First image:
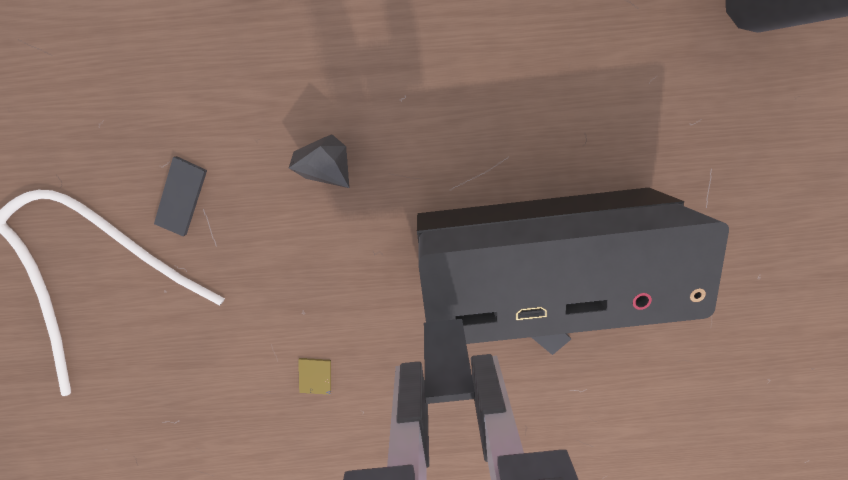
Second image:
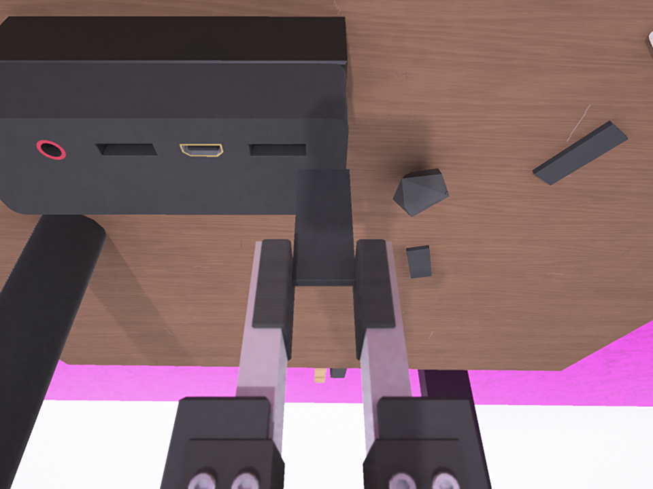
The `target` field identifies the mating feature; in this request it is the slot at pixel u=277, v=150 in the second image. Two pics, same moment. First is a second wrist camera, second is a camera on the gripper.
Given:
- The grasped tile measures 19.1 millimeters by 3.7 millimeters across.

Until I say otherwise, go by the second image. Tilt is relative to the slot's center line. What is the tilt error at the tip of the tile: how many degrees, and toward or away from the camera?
3° away from the camera

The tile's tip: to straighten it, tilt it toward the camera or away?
Toward, by 3°.

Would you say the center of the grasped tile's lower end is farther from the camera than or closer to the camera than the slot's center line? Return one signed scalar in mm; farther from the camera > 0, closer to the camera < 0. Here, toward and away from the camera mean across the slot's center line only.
3

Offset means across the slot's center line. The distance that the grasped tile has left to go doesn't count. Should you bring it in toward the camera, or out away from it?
In toward the camera
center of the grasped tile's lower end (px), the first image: (443, 323)
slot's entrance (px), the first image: (476, 319)
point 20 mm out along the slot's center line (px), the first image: (482, 342)
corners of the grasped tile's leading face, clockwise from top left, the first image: (423, 322), (461, 318), (462, 324), (424, 328)
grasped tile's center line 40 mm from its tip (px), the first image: (448, 382)
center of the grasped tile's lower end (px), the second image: (323, 172)
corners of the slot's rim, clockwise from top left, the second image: (248, 144), (305, 144), (306, 156), (250, 156)
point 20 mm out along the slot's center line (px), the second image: (273, 189)
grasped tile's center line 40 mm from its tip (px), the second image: (323, 260)
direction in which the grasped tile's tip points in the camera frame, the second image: [0.00, -0.79, 0.61]
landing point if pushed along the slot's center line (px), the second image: (323, 158)
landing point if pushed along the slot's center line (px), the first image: (442, 315)

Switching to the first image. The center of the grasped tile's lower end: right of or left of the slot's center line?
left

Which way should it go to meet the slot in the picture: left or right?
Right
